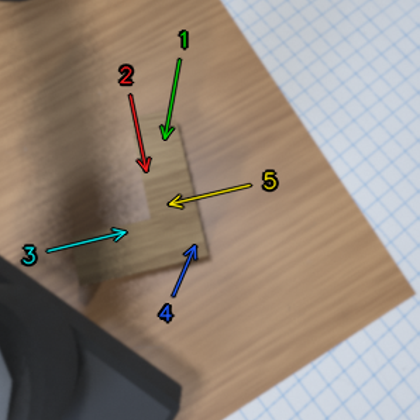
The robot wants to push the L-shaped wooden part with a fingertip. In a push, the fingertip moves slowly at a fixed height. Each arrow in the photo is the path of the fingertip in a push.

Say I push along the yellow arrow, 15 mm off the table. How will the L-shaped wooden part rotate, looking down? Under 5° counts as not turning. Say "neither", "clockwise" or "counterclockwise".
neither
